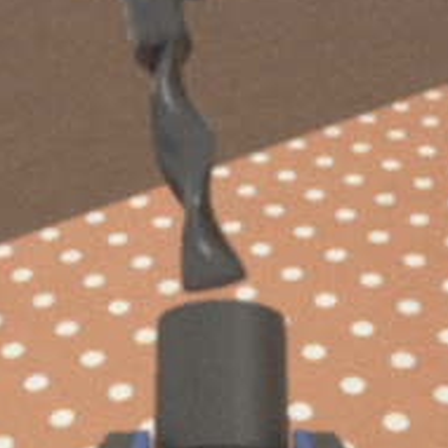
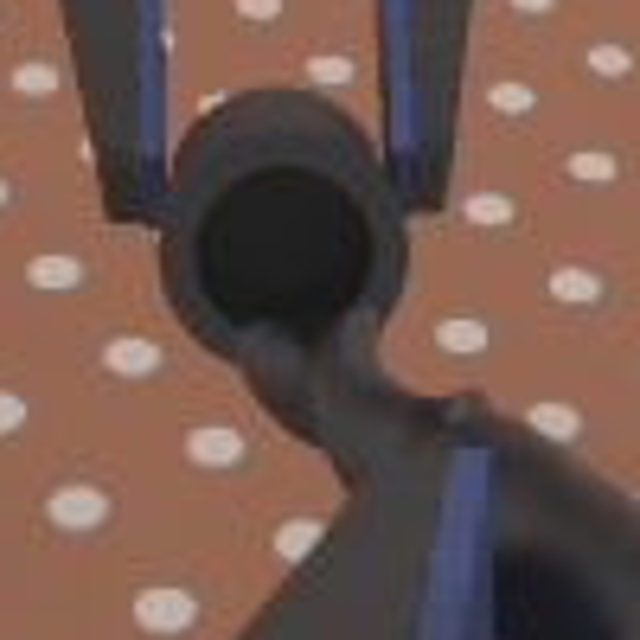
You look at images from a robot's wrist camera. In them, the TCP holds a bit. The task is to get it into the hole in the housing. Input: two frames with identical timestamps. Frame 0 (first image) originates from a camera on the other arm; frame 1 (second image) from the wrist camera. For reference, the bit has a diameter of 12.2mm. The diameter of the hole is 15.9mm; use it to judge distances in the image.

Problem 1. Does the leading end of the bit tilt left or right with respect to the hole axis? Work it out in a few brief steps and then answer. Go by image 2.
Leading end at [302, 347]
50 mm back along its center line: [474, 495]
If it were straight, that would be at [324, 511]
The difference has a component of 151.7 px right
At about 15.04 px/mm, that's 151.7 / 15.04 = 10.1 mm
Its rear end leans asin(10.1 / 50) = 12° that way, so its leading end points left
So: Left
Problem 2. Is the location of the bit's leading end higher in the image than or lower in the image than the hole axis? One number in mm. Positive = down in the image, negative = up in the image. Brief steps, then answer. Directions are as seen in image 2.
Leading end at [302, 347], hole at [284, 254]
Gap along the axis ≈ 10.5 mm
Pushed straight in, it lands at [298, 321]
Its miss has a component of 67.9 px down in the image
Scale that way ≈ 10.94 px/mm
Offset = 67.9 / 10.94 = 6.2 mm
So: 6.2
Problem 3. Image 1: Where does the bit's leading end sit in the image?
[215, 283]
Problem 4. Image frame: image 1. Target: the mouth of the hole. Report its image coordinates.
[221, 324]
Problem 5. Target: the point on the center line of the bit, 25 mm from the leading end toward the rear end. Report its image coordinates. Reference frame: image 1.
[189, 167]
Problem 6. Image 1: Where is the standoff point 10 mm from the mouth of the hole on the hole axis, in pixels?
[221, 271]
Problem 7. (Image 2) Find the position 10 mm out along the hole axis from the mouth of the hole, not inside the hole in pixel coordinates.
[287, 275]
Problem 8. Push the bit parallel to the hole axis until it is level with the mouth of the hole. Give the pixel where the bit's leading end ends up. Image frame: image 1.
[215, 337]
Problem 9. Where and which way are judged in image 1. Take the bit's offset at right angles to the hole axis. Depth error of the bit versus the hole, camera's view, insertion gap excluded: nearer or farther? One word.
farther
